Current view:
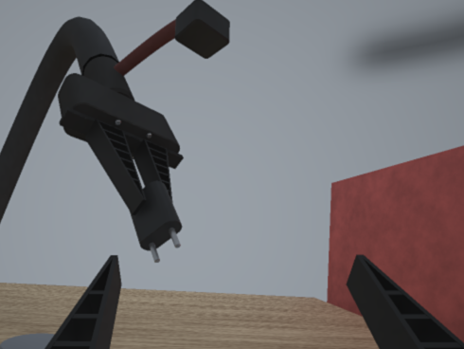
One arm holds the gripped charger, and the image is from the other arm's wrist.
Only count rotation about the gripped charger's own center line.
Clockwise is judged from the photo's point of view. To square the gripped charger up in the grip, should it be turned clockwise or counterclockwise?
counterclockwise
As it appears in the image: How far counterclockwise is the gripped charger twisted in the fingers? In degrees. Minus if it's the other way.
-17
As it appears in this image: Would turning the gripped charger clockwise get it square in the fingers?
no
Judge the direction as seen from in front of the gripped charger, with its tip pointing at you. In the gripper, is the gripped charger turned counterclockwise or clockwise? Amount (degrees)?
clockwise, 17°
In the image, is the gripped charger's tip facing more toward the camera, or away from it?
toward
